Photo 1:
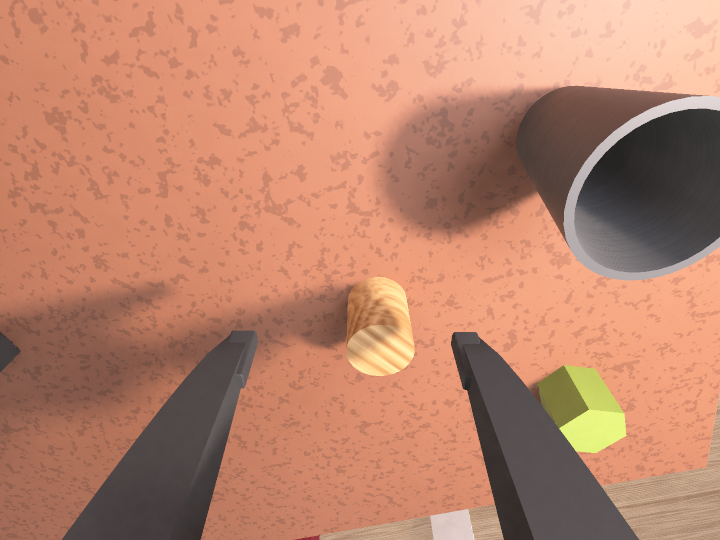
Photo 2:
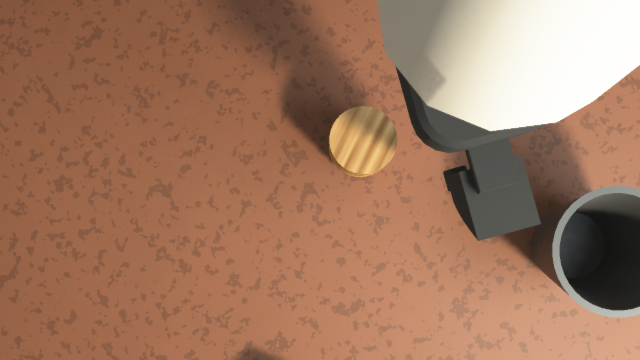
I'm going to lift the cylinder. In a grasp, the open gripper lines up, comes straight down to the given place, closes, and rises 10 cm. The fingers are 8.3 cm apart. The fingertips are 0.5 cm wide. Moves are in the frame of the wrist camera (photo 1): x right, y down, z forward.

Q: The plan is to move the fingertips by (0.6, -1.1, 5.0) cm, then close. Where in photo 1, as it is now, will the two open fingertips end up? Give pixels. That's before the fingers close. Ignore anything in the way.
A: (290, 302) and (441, 303)

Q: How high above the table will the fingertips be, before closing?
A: 2.7 cm

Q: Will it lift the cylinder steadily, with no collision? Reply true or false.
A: false

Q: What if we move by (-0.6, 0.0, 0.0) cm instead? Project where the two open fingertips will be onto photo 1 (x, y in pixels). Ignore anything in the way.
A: (244, 336) and (437, 338)

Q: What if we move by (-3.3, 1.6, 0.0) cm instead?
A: (181, 375) and (375, 376)
